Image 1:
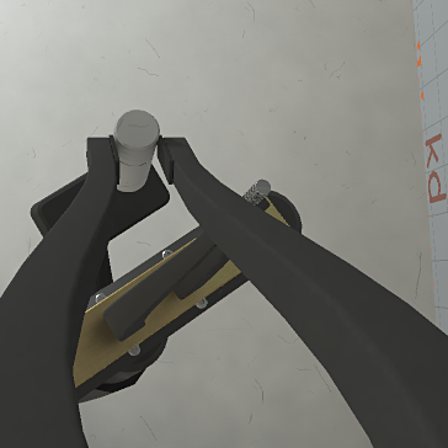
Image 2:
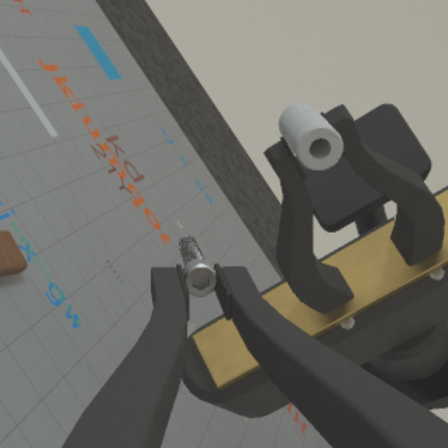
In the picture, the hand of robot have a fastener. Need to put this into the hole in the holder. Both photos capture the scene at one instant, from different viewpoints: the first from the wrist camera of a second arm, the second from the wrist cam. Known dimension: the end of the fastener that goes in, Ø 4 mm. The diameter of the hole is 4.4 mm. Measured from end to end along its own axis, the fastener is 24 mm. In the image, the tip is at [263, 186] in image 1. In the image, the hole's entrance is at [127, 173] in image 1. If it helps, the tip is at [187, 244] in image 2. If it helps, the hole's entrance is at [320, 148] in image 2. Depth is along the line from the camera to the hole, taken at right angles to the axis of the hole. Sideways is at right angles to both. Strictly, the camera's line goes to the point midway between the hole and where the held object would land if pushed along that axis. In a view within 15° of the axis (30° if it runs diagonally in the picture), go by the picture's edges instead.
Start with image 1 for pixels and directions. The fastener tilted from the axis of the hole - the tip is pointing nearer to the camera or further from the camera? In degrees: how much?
1 deg nearer

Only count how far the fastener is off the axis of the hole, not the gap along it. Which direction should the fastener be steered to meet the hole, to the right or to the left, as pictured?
It should be steered to the left.

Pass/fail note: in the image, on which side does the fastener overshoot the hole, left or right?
Right
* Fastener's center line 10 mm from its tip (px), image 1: [250, 199]
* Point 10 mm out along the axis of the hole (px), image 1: [123, 189]
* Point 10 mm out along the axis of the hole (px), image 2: [330, 161]
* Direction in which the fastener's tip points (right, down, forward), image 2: [-0.02, -0.26, 0.96]
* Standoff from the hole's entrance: 4.2 mm
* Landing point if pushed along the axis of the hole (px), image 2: [186, 237]
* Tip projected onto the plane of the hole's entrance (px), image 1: [267, 180]
